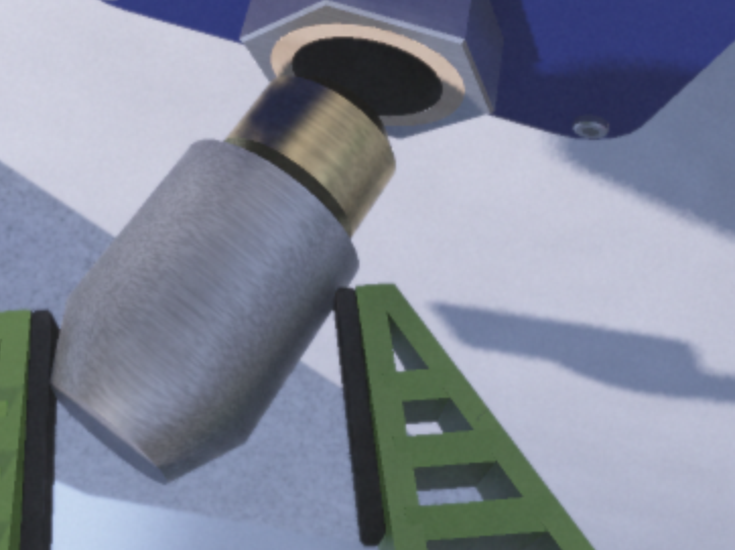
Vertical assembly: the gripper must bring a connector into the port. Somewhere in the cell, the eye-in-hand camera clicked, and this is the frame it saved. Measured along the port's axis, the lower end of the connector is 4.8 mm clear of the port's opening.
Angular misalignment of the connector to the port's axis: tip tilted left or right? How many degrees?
Right, 21°
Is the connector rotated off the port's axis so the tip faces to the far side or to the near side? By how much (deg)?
Far side, 2°
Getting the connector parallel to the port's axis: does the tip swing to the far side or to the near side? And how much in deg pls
Near side, 2°
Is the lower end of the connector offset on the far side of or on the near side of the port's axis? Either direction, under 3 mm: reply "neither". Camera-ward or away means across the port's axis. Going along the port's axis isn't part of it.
neither
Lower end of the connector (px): (341, 114)
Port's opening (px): (366, 77)
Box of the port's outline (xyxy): [291, 36, 442, 115]
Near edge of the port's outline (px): (374, 39)
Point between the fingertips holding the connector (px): (195, 305)
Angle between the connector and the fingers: 39°
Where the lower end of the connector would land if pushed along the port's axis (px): (349, 77)
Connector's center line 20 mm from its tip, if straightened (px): (303, 289)
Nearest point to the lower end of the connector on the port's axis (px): (358, 115)
